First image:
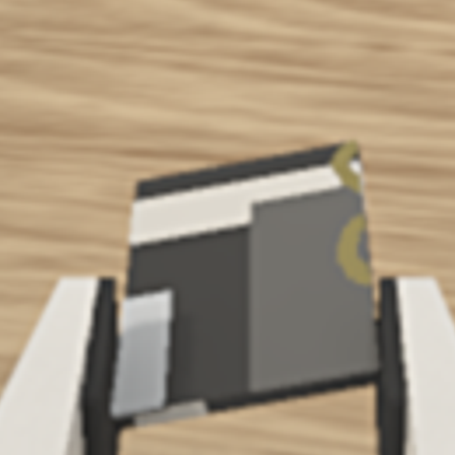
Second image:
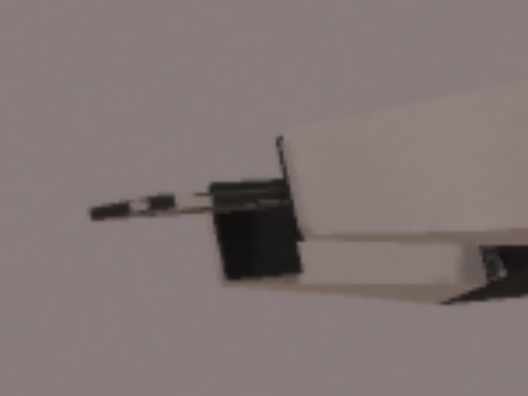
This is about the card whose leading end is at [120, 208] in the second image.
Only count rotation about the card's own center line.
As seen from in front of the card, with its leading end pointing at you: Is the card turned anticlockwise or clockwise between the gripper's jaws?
clockwise
